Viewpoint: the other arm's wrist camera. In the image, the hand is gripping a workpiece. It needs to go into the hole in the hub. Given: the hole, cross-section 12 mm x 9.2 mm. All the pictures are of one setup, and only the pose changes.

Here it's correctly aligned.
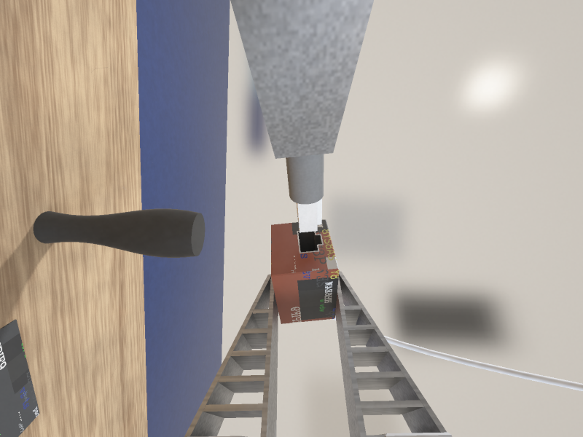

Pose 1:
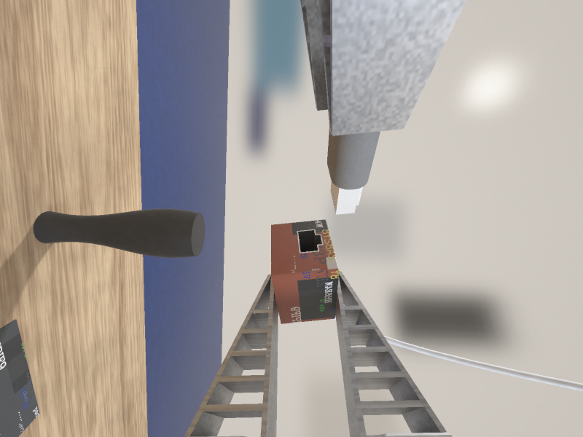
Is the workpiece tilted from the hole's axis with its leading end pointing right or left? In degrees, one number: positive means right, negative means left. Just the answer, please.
-2
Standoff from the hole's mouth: 19 mm

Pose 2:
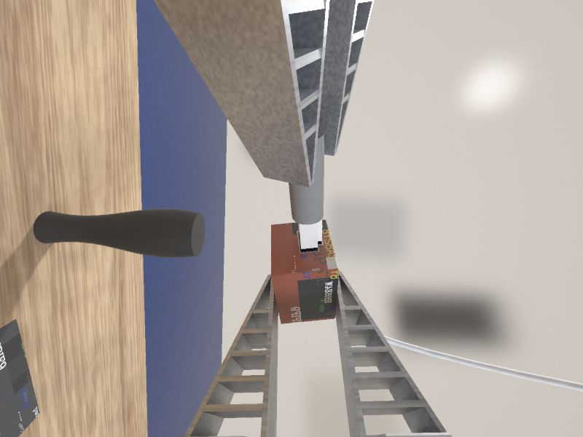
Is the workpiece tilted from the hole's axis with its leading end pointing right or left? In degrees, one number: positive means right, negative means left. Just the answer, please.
0
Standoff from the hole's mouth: 1 mm

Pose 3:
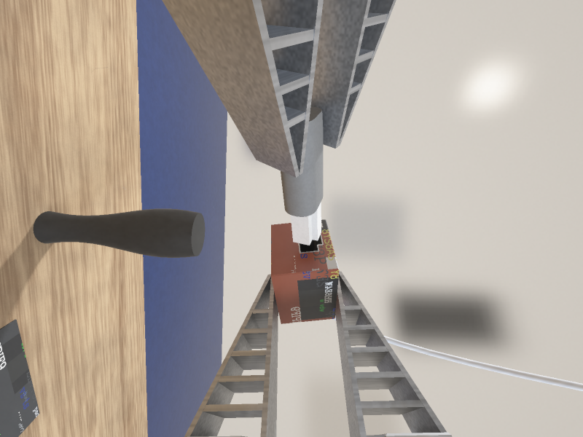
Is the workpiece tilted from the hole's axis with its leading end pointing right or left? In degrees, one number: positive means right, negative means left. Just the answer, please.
0
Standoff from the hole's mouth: 6 mm

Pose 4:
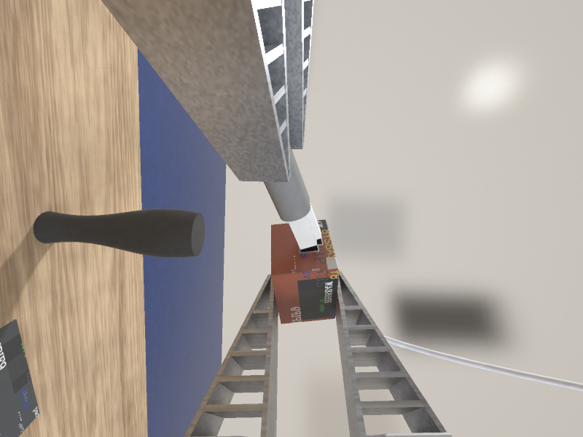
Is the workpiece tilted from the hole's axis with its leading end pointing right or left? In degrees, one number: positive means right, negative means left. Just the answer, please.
+16
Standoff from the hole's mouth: 4 mm

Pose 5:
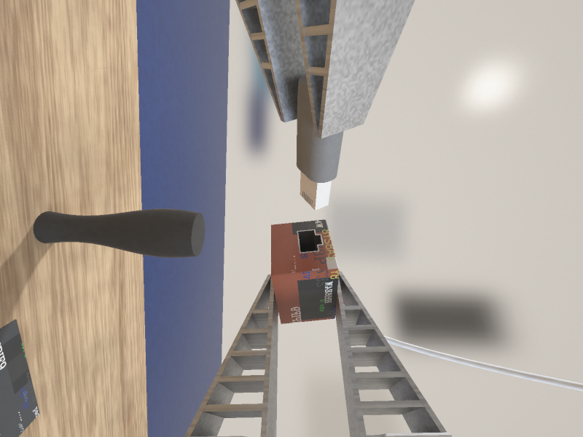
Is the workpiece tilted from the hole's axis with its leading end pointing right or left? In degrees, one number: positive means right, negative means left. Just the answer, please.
-4
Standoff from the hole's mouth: 12 mm

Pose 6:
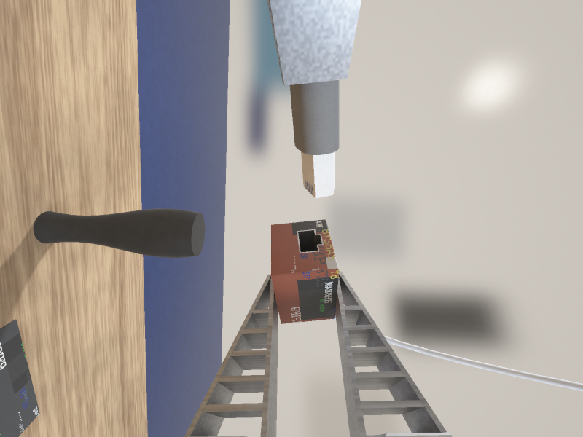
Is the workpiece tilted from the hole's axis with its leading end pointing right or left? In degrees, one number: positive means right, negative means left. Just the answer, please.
+2
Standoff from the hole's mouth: 25 mm

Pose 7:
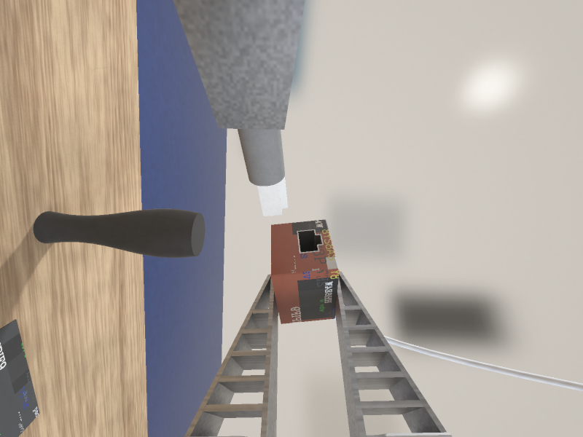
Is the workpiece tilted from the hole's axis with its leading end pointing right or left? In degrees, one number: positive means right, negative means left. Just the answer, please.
0
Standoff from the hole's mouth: 20 mm
